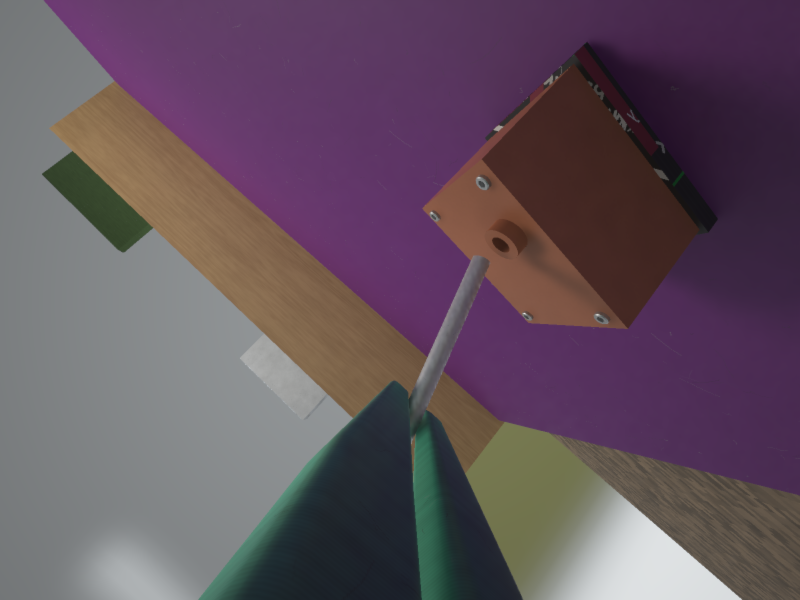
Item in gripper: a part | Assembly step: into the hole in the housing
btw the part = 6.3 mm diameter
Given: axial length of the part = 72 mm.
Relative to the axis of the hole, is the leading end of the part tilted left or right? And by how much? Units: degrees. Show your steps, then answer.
Leading end at [481, 259]
50 mm back along its center line: [421, 395]
If it were straight, that would be at [383, 370]
The difference has a component of 45.3 px right
At about 3.18 px/mm, that's 45.3 / 3.18 = 14.2 mm
Its back end leans asin(14.2 / 50) = 16° that way, so its leading end points left
=> Left, 16°
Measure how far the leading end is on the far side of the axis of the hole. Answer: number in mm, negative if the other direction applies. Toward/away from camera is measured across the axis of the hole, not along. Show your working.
Leading end at [481, 259], hole at [500, 245]
Gap along the axis ≈ 4.1 mm
Pushed straight in, it lands at [488, 251]
Its miss has a component of 12.7 px away from the camera
Scale that way ≈ 1.44 px/mm
Offset = 12.7 / 1.44 = 8.8 mm
=> +8.8
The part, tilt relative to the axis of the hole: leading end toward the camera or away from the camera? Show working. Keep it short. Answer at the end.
If it were straight, the part would be seen about 65° from end-on
It's seen about 69° from end-on
Its back end leans 69 - 65 = 4° away from the camera, so its leading end points toward the camera
=> Toward
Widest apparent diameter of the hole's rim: 21 px
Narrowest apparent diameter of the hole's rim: 10 px
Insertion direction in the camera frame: [0.66, -0.72, 0.20]
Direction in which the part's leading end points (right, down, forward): [0.43, -0.89, 0.17]
